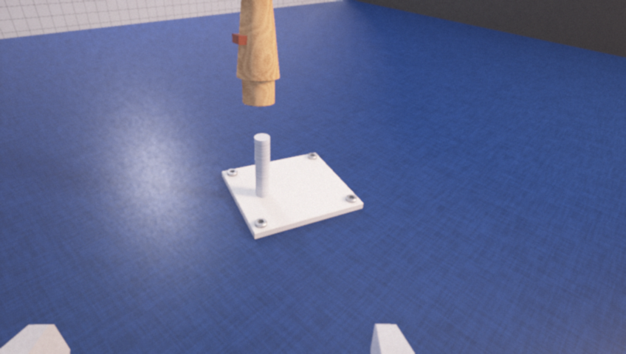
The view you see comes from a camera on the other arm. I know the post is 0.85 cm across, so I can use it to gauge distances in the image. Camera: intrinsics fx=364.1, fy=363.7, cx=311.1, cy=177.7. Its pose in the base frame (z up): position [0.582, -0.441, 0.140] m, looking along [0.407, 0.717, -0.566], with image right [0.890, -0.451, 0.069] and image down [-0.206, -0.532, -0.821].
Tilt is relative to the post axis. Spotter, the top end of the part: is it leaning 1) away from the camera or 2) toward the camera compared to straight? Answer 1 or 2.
1
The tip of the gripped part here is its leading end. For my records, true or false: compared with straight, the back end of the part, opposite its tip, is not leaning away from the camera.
False
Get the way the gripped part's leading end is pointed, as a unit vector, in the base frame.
[-0.05, -0.15, -0.99]
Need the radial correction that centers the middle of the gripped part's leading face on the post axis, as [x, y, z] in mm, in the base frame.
[1.9, 0.5, 0.0]
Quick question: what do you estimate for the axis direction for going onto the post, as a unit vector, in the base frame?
[0.00, 0.00, -1.00]
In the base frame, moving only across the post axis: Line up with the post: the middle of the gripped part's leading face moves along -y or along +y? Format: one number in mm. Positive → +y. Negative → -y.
0.5
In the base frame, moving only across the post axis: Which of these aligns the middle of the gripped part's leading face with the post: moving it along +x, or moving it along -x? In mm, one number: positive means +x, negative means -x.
1.9
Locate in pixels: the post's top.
(262, 137)
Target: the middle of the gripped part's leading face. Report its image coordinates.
(258, 102)
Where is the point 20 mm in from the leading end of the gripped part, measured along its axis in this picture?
(257, 61)
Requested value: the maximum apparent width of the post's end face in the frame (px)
16
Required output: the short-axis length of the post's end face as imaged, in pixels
7
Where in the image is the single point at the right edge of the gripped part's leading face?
(274, 102)
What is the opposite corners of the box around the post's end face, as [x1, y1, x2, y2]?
[254, 133, 269, 140]
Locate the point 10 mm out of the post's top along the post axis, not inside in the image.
(262, 120)
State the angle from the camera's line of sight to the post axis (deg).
62
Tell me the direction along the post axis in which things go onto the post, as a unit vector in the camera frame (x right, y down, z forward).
[-0.07, 0.82, 0.57]
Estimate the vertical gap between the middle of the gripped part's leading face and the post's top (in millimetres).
20.7
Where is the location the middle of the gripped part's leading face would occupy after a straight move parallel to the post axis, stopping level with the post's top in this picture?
(259, 138)
